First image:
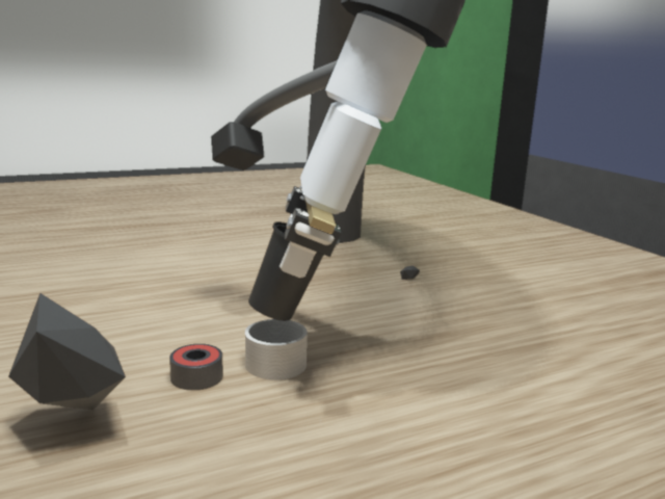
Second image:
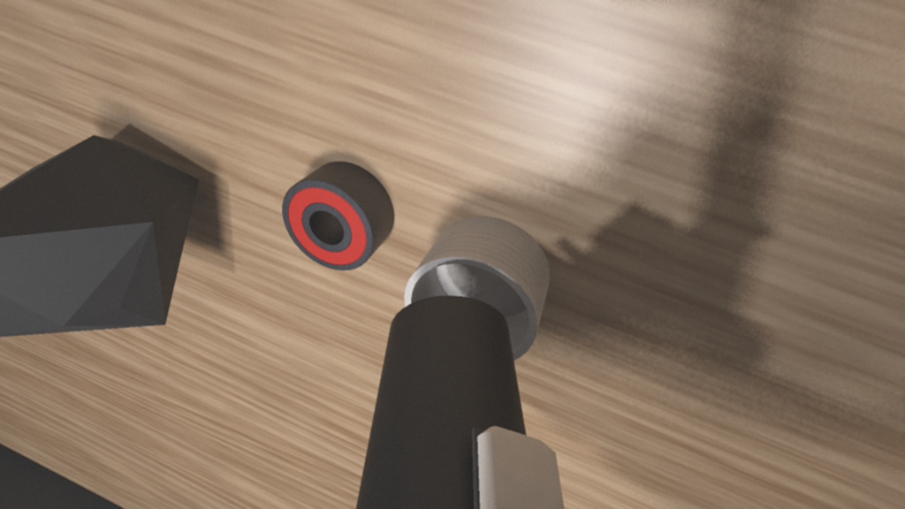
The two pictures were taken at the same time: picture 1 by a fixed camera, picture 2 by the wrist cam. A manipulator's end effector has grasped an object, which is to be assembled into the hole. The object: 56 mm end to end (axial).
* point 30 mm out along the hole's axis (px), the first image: (276, 290)
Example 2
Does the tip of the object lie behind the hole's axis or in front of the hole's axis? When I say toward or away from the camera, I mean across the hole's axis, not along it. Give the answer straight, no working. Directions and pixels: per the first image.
behind
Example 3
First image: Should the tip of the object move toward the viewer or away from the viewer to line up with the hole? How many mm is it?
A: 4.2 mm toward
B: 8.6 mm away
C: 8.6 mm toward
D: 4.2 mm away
A
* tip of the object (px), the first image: (270, 308)
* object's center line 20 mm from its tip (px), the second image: (448, 402)
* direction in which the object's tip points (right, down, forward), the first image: [-0.40, 0.89, 0.23]
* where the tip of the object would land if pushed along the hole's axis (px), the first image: (270, 328)
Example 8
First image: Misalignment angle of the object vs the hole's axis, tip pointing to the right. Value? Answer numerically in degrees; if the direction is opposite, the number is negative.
-21
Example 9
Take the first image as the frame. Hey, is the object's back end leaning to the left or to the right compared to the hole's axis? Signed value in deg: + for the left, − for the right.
-21
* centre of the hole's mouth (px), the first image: (276, 331)
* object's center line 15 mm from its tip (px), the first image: (278, 289)
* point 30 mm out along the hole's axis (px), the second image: (434, 390)
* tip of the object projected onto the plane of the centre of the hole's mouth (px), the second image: (465, 300)
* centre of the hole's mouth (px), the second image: (468, 315)
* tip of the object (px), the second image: (449, 333)
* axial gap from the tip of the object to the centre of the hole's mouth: 14.9 mm
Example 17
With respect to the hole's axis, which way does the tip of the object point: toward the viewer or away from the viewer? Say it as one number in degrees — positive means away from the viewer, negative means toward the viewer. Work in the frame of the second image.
-6
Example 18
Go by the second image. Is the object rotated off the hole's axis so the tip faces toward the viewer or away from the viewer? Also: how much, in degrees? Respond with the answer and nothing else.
6 degrees toward
